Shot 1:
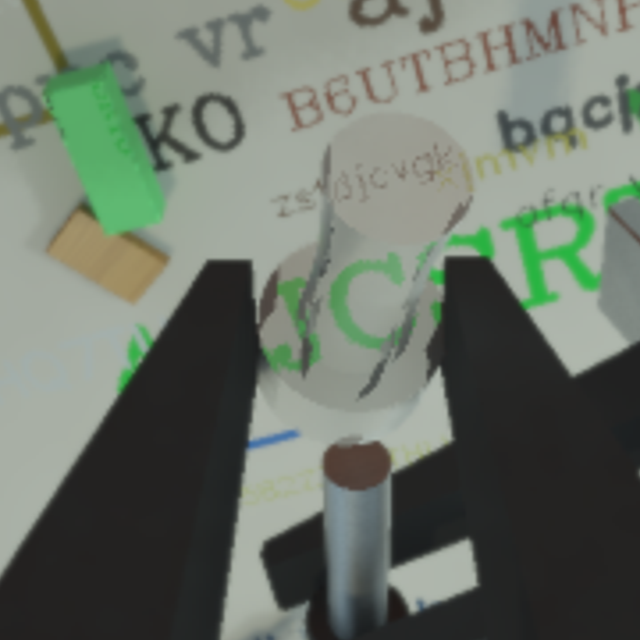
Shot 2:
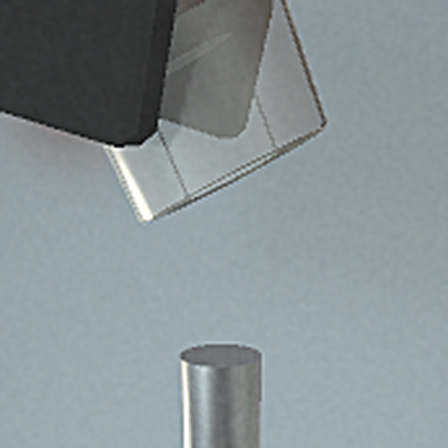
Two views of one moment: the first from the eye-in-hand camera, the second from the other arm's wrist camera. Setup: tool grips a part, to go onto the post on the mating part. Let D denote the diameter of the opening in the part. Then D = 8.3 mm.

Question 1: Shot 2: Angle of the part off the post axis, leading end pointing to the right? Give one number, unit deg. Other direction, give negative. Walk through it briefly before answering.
Leading end at x=232, y=176
10 mm back along its center line: x=177, y=41
If it were straight, that would be at x=231, y=26
The difference has a component of 54.4 px to the left
At about 13.07 px/mm, that's 54.4 / 13.07 = 4.2 mm
Its back end leans asin(4.2 / 10) = 25° that way, so its leading end points to the right
Final answer: 25
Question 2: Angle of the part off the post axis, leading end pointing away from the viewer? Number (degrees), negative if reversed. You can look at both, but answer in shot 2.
-1
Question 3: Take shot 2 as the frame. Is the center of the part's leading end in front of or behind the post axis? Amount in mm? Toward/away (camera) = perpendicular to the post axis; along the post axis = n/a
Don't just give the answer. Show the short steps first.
Shot 2: leading end at x=232, y=176, post at x=220, y=355
Shot 1: leading end at x=341, y=362, post at x=356, y=462
Let g be the gap along the axis, d the offset away from shot 2's camera, and s the offset to the right in shot 2
s ≈ 1.2 mm
In shot 2 it looks 14.3 mm out along the axis: 0.96 g + 0.27 d = 14.3
In shot 1 it looks -1.4 mm across the axis (right is positive): -0.94 d - 0.35 s = -1.4
Solving: g = 14.6 mm, d = 1.0 mm
Final answer: 1.0 mm behind
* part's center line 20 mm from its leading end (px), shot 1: x=369, y=272
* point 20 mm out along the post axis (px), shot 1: x=355, y=327
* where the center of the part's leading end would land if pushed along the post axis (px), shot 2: x=233, y=351
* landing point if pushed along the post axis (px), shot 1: x=343, y=456
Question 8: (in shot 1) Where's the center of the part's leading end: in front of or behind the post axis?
behind
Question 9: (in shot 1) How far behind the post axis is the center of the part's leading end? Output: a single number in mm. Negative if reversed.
0.8
